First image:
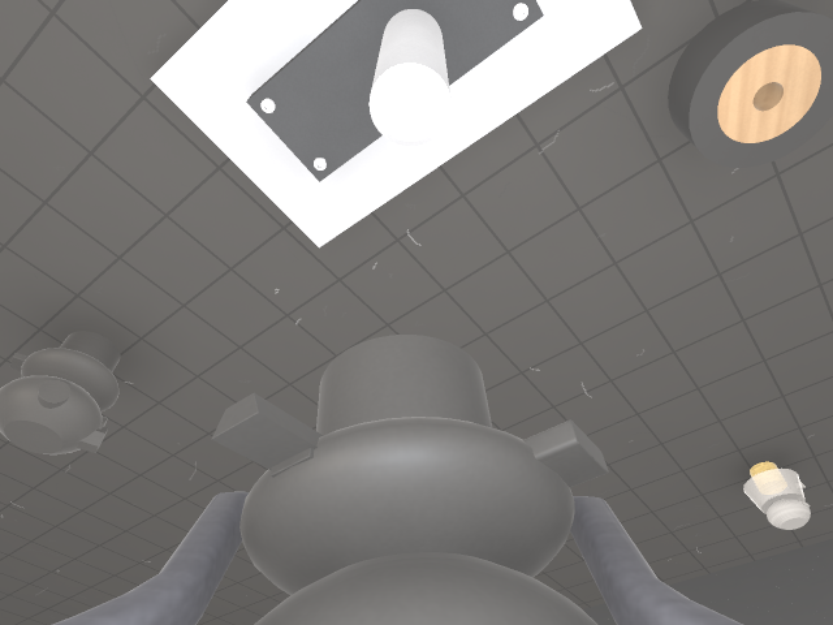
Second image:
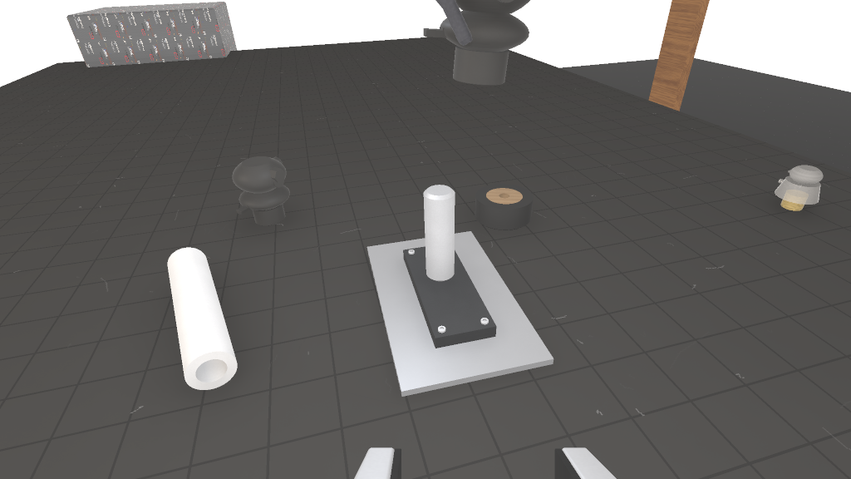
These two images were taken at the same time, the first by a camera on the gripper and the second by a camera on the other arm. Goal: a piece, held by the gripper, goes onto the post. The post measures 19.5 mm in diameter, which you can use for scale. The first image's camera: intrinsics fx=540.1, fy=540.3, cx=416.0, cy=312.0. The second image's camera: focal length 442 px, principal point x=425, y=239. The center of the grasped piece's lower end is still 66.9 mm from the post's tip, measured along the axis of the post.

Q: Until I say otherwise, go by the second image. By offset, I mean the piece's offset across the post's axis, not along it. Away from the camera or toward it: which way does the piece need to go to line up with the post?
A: away

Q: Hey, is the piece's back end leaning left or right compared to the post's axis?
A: Right

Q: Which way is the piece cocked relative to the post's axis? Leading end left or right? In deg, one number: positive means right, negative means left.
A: -5

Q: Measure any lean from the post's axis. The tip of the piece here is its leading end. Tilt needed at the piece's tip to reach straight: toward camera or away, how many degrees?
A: Away, 2°

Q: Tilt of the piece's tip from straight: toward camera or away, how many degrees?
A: Toward, 2°
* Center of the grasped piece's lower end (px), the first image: x=402, y=390
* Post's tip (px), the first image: x=410, y=109
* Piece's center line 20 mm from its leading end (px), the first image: x=408, y=503
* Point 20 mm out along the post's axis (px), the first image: x=408, y=143
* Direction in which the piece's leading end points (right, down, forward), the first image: [-0.06, -0.69, 0.72]
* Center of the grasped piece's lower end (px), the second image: x=478, y=80
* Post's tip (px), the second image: x=439, y=190
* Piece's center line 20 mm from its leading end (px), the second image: x=483, y=38
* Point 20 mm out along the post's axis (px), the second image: x=438, y=159
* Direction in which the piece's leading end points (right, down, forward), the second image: [-0.06, 0.87, 0.50]
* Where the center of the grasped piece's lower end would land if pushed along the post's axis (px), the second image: x=474, y=196
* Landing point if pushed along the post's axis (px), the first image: x=408, y=199
